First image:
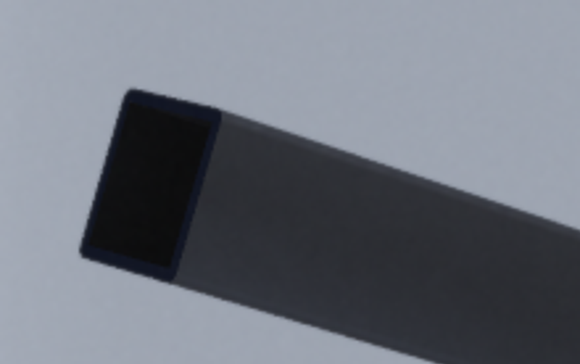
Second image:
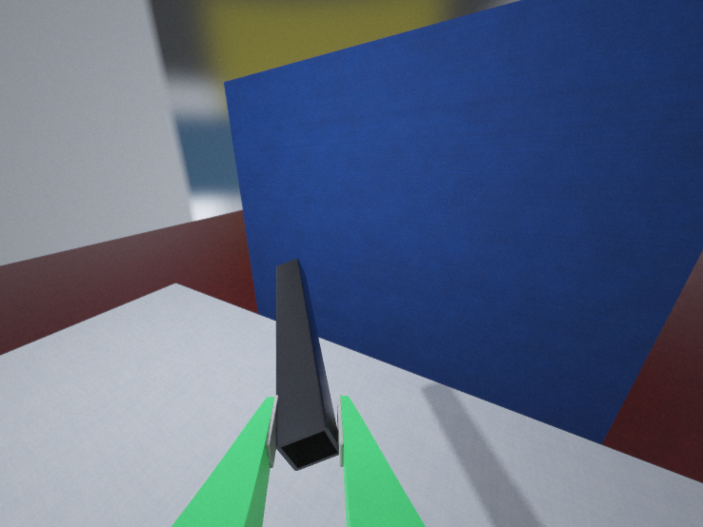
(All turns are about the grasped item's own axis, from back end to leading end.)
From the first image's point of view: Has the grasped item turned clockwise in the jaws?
Yes

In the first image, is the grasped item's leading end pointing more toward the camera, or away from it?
Toward

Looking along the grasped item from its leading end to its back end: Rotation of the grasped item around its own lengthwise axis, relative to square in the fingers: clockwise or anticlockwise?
Clockwise

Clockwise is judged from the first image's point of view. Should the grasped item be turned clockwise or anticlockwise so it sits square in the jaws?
Anticlockwise
